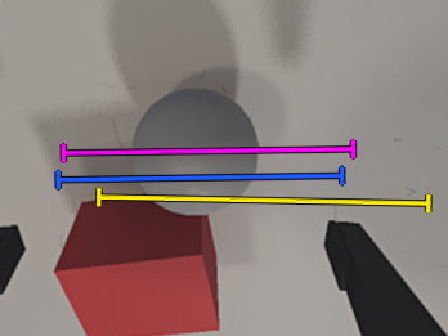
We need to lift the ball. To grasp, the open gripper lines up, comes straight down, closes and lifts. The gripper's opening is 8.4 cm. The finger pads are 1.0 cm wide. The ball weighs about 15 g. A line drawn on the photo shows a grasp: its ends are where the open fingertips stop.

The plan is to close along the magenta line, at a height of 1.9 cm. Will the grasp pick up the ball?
Yes.
